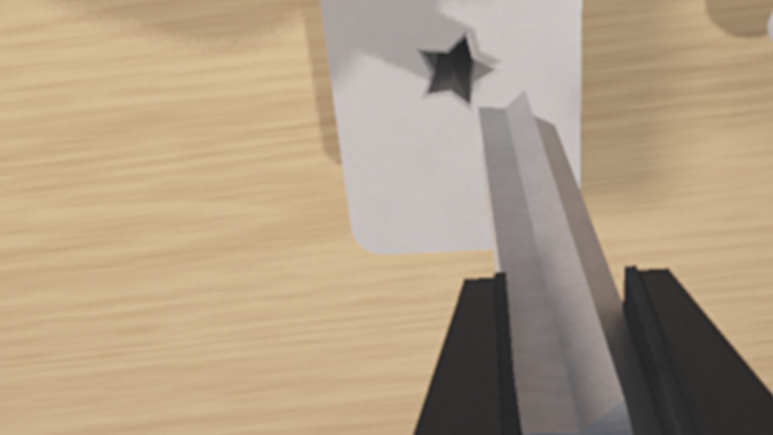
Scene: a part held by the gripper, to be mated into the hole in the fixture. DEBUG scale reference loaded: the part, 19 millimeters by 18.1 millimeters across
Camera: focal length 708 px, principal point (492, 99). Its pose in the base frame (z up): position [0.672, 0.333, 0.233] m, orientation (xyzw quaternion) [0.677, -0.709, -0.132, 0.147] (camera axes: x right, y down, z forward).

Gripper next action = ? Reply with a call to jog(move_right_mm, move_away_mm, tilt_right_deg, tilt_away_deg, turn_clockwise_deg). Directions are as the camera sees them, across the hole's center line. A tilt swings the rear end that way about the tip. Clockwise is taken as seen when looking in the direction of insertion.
jog(-13.9, -2.1, -2, 1, 0)
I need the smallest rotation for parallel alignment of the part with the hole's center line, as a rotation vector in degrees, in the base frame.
[-2, -1, 0]
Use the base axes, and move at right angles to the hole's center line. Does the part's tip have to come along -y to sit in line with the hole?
no
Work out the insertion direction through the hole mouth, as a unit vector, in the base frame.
[0.00, 0.00, -1.00]
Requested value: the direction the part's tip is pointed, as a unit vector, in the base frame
[-0.02, 0.04, -1.00]
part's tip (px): (513, 127)
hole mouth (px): (456, 72)
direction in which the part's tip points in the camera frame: [-0.07, -0.37, 0.93]
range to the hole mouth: 19.8 cm
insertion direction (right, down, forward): [-0.03, -0.39, 0.92]
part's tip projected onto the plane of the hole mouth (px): (506, 77)
